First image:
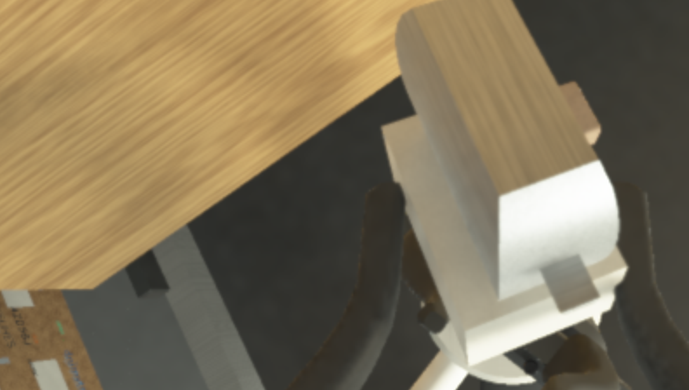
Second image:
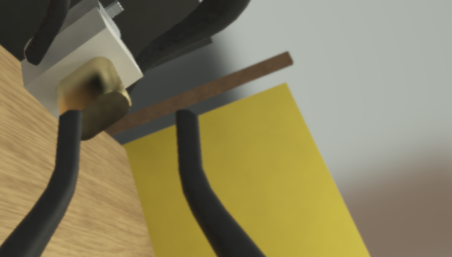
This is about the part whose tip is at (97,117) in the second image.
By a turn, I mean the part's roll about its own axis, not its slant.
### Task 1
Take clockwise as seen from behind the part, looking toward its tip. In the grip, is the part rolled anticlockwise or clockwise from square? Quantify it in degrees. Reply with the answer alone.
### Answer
23 deg anticlockwise
